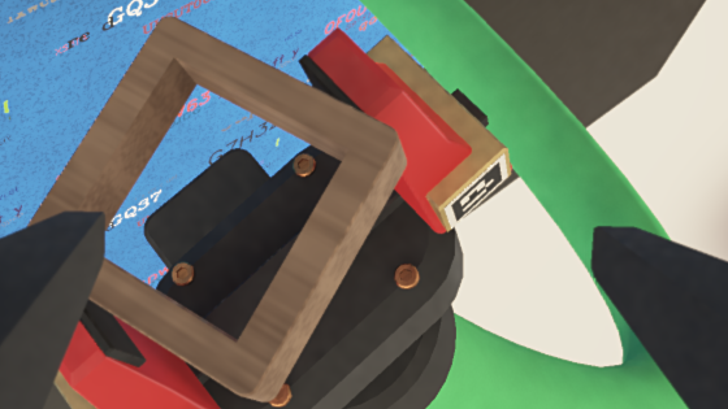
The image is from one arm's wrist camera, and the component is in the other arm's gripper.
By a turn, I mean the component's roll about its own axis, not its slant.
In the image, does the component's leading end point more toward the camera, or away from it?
toward
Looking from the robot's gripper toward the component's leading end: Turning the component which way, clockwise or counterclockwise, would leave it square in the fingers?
counterclockwise
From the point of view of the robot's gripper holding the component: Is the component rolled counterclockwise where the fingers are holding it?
no
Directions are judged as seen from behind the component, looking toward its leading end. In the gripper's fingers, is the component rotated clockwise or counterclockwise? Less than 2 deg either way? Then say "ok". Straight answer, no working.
clockwise
